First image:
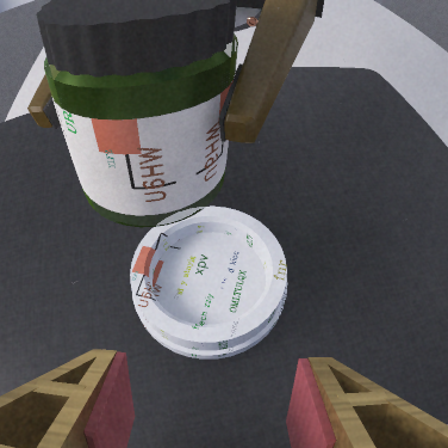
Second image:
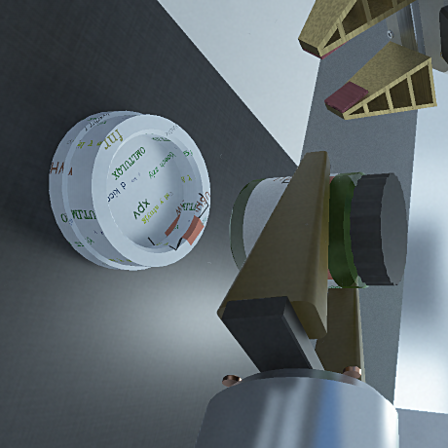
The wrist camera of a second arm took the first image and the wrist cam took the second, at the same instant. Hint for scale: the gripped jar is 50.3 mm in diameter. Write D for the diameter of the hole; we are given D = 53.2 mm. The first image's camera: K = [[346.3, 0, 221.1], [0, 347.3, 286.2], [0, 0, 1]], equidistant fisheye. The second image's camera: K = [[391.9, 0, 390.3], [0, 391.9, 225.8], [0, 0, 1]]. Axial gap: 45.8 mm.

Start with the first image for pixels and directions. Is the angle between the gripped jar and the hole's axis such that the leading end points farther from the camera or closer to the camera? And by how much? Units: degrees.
Farther, 2°

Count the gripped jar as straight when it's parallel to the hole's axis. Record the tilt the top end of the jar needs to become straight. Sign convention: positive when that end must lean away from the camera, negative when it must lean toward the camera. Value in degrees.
2°

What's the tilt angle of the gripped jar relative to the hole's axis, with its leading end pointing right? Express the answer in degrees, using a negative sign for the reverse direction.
-4

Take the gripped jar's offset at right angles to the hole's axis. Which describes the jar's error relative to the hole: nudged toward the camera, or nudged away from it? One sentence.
It's nudged away from the camera.
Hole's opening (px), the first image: (207, 266)
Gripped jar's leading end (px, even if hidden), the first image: (153, 174)
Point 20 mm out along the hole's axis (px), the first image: (205, 239)
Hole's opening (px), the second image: (162, 192)
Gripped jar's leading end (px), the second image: (261, 233)
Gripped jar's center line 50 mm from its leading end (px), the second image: (362, 230)
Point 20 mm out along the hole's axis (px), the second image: (199, 192)
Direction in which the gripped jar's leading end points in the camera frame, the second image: [-0.97, 0.03, 0.25]
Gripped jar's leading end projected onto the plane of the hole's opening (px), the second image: (175, 231)
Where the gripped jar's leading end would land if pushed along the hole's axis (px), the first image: (170, 246)
